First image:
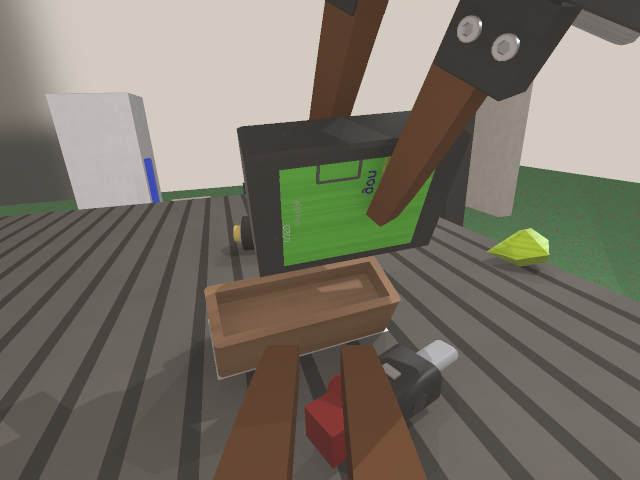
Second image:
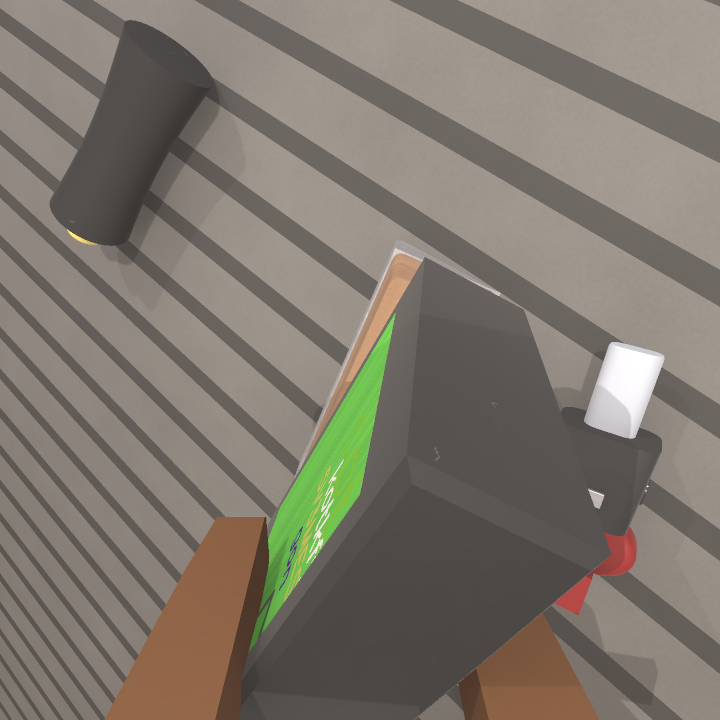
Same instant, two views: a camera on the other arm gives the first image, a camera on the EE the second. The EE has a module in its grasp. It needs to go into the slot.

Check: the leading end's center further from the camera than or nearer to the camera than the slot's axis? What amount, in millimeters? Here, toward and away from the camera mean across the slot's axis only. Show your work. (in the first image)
The first image: leading end at [341, 245], slot at [306, 294]
The second image: leading end at [377, 428], slot at [381, 445]
Let g be the gap along the axis, d the offset away from the first image's camera, and s the offset to the right in the first image
s ≈ 9.8 mm
In the first image it looks 21.3 mm out along the axis: 0.6 g + 0.8 d - 0.05 s = 21.3
In the second image it looks -3.1 mm out along the axis: 0.55 g - 0.63 d - 0.55 s = -3.1
Solving: g = 19.0 mm, d = 13.0 mm
Final answer: 13.0 mm further
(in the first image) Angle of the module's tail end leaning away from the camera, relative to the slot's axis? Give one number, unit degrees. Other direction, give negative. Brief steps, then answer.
Leading end at [341, 245]
50 mm back along its center line: [356, 130]
If it were straight, that would be at [371, 129]
The difference has a component of 3.0 px nearer to the camera
At about 1.51 px/mm, that's 3.0 / 1.51 = 2.0 mm
Its tail end leans asin(2.0 / 50) = 2° that way, so its leading end points further from the camera
Final answer: -2
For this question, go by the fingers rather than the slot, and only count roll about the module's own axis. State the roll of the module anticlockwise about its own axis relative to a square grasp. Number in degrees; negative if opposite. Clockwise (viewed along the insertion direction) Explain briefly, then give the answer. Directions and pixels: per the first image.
Across its leading end, its midline runs from [260, 260] to [414, 232]
Square in the fingers, that would run from [275, 288] to [393, 212]
So it's rolled about 26° clockwise
Final answer: -26
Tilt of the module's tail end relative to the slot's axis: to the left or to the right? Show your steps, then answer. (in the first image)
Leading end at [341, 245]
50 mm back along its center line: [356, 130]
If it were straight, that would be at [371, 129]
The difference has a component of 15.1 px to the left
At about 3.37 px/mm, that's 15.1 / 3.37 = 4.5 mm
Its tail end leans asin(4.5 / 50) = 5° that way, so its leading end points to the right
Final answer: left
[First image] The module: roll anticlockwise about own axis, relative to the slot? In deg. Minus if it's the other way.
-5
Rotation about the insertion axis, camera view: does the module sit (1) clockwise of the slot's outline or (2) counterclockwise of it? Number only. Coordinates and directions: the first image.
1
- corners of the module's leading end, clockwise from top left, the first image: [257, 246], [406, 220], [423, 245], [263, 276]
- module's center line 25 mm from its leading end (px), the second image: [358, 527]
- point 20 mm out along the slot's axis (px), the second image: [376, 499]
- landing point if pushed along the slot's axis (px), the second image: [382, 383]
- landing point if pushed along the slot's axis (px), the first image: [333, 275]
